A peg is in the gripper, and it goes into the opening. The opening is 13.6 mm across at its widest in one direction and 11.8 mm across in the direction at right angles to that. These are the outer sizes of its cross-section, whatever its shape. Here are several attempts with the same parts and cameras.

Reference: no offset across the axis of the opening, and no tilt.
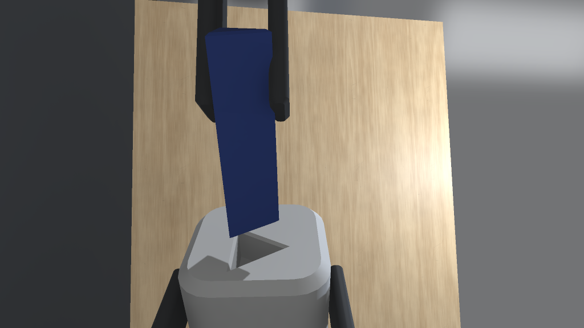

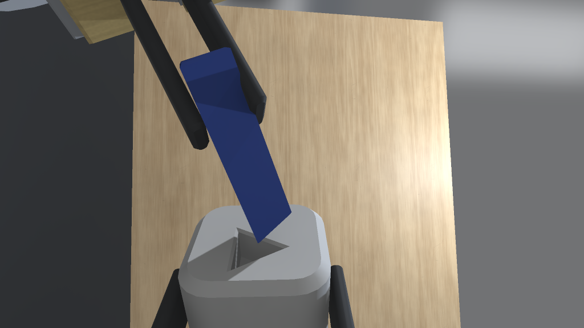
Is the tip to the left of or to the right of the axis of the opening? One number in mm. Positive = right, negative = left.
4.1
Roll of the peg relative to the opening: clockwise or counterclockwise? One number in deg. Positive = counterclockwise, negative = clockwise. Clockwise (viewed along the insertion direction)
17.7
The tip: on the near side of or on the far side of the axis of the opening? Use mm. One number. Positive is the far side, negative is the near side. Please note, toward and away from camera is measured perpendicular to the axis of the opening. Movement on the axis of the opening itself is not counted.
3.0
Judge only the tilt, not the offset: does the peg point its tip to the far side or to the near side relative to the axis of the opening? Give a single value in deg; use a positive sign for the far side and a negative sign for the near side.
-3.1
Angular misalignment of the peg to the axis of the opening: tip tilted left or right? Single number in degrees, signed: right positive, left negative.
16.2
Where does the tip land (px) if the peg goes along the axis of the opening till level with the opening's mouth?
(267, 237)

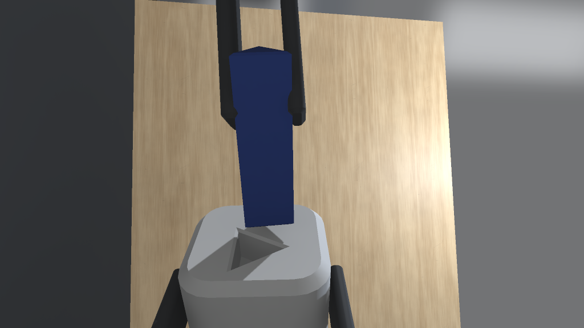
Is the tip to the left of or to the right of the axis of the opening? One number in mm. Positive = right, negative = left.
4.9
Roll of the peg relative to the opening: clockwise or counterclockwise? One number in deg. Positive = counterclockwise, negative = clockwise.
-24.1
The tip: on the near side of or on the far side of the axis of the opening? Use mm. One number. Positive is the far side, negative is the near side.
7.1
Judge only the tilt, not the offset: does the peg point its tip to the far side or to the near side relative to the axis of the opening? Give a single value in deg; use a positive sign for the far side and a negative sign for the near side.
0.1
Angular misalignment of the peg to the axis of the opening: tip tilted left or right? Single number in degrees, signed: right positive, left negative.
0.0
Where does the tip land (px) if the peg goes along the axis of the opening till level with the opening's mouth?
(269, 227)

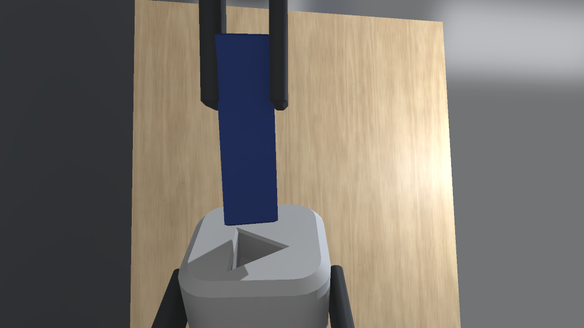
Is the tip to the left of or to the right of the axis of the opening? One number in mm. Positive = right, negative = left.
0.4
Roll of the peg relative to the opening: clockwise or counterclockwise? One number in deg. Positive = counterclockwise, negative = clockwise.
-19.5
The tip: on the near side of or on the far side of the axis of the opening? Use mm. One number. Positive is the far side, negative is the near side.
1.8
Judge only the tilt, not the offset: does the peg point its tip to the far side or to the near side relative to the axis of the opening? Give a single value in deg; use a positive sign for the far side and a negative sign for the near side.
-18.0
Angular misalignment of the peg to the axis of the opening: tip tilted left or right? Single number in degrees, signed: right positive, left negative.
-2.3
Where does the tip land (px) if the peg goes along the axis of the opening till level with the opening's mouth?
(252, 242)

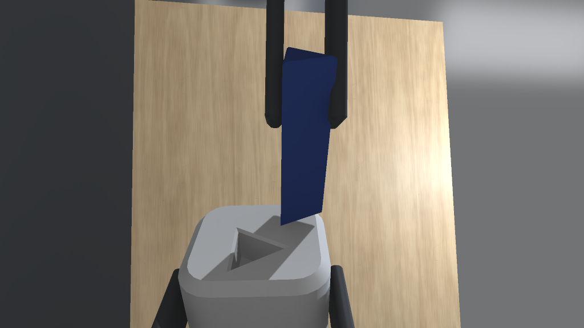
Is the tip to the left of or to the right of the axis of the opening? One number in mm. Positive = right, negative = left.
11.5
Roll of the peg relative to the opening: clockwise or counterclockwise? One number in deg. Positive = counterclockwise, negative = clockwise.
-4.1
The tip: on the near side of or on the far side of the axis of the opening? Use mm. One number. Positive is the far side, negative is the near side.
10.2
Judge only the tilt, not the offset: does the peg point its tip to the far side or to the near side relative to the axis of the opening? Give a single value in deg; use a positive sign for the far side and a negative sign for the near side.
7.6
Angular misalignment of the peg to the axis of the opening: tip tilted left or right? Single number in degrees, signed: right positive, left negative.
-1.8
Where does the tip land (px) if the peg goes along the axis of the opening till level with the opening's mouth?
(295, 219)

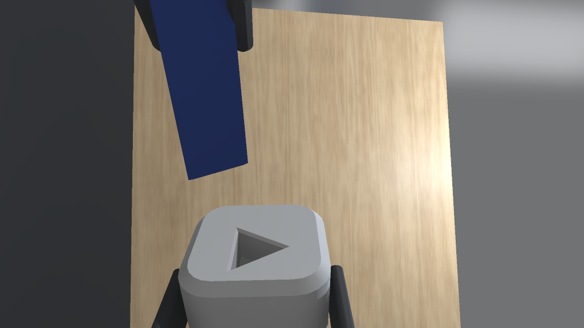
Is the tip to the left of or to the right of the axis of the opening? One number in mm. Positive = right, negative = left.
-6.0
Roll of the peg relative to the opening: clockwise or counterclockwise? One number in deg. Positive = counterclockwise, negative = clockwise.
-1.9
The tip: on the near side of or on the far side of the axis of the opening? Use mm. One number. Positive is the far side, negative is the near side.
-1.0
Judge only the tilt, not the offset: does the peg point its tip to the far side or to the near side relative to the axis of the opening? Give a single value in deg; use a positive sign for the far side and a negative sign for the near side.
6.0
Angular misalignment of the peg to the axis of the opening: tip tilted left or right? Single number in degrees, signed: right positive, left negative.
1.0
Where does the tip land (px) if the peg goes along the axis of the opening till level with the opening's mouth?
(225, 253)

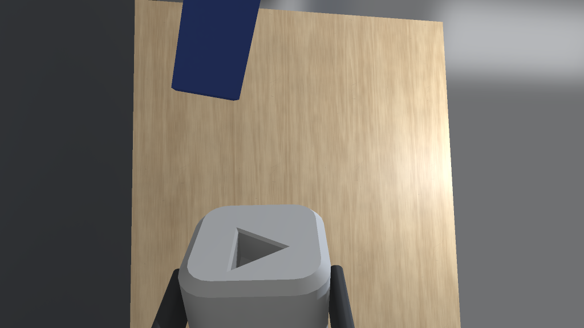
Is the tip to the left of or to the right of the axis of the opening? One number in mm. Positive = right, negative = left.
-6.3
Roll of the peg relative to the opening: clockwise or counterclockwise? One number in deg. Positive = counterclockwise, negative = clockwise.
-8.8
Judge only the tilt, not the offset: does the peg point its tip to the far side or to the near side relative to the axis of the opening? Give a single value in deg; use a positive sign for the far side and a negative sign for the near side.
-1.2
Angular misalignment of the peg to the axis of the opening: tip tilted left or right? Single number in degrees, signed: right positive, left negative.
-16.9
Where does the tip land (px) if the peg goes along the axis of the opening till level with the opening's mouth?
(224, 249)
